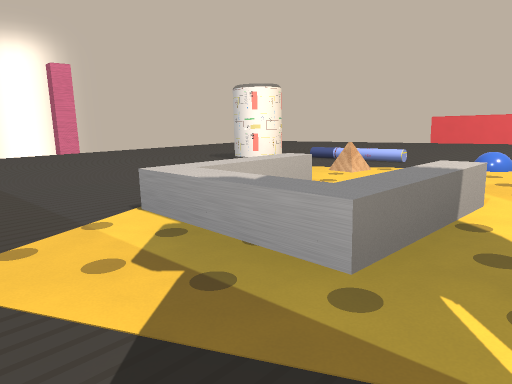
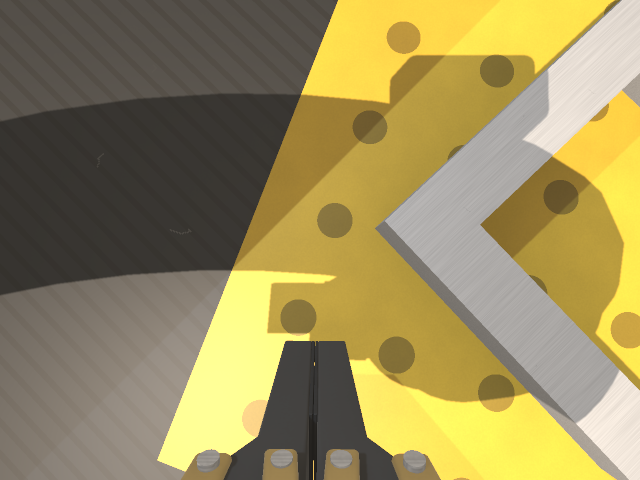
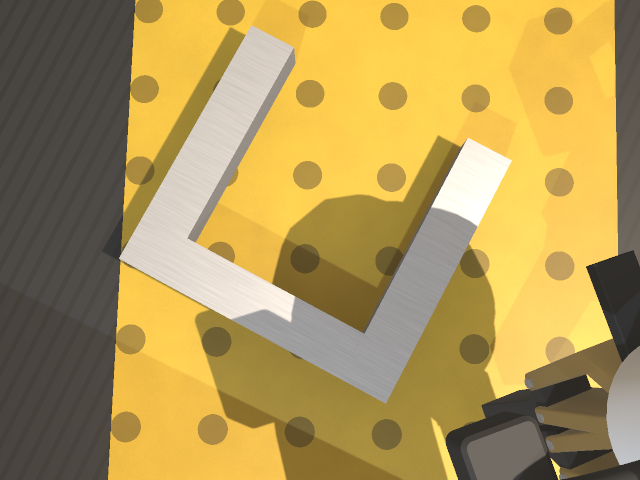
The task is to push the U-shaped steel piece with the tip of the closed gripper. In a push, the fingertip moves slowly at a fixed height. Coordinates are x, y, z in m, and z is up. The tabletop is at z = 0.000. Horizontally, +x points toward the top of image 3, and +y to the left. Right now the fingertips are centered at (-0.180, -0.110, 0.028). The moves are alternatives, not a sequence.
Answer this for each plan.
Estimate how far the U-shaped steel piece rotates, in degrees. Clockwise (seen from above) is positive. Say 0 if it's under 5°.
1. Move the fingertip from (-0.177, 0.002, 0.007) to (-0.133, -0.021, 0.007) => -15
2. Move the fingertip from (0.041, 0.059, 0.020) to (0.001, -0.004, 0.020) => 17
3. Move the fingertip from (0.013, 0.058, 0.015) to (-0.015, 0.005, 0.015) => 16
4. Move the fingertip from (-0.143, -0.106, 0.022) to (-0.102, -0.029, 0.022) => 0
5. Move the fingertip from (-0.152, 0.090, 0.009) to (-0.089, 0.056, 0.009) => 17
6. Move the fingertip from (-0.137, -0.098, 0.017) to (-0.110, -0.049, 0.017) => 0
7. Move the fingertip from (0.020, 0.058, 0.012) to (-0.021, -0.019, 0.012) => 26
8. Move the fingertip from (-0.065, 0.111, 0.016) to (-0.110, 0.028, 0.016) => -17
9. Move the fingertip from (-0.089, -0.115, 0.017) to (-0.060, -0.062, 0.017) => -17
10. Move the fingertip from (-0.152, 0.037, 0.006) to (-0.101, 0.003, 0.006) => 0
